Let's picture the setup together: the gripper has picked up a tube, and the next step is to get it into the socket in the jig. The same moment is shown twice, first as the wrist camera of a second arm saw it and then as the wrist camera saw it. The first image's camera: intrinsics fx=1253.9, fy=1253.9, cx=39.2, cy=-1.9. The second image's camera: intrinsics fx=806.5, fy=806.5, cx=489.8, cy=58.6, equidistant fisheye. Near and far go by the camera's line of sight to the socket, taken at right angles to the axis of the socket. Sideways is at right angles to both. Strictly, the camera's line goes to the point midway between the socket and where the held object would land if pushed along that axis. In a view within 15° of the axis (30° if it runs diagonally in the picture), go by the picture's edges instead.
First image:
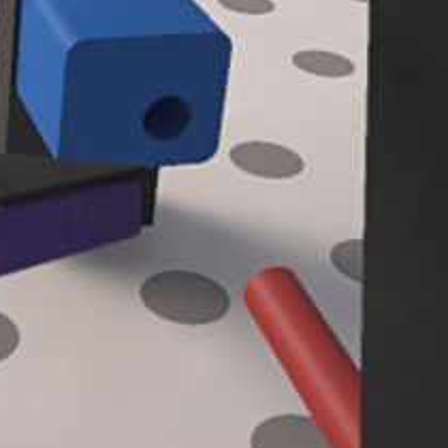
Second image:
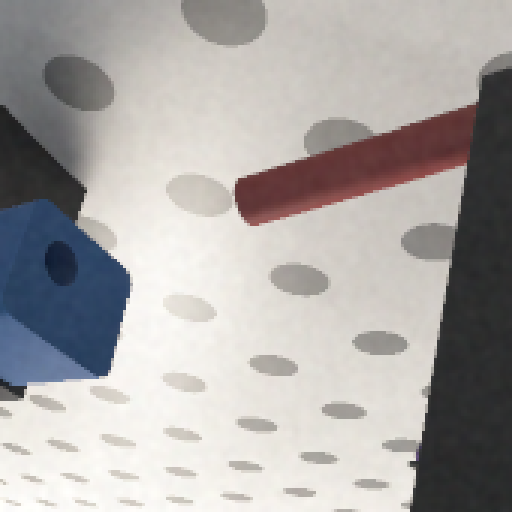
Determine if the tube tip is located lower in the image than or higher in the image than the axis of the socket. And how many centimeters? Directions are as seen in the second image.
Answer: 0.34 cm higher

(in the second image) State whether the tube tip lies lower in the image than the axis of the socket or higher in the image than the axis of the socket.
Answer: higher

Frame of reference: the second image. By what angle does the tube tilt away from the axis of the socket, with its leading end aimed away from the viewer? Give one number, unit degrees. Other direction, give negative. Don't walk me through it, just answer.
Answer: -3

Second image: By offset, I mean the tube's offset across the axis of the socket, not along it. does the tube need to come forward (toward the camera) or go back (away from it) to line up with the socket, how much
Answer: forward, 3.3 mm

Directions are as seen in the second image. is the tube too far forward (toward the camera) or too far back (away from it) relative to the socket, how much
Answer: too far back, 3.3 mm

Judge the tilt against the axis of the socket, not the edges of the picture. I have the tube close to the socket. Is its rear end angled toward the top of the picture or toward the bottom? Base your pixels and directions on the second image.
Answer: Top

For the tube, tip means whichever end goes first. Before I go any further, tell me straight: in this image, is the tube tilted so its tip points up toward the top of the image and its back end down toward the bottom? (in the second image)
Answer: No
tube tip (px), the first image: (270, 289)
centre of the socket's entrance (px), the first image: (167, 118)
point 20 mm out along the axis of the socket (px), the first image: (209, 175)
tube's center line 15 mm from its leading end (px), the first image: (314, 359)
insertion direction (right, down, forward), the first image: [-0.27, -0.39, 0.88]
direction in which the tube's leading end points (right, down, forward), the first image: [-0.25, -0.44, 0.86]
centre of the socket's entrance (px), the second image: (61, 263)
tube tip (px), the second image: (247, 201)
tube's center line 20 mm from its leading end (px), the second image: (349, 171)
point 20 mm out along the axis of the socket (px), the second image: (133, 248)
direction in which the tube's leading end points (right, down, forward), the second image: [-0.94, 0.31, 0.16]
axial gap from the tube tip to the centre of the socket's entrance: 4.55 cm
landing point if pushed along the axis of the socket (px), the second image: (68, 244)
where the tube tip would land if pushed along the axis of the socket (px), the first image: (163, 141)
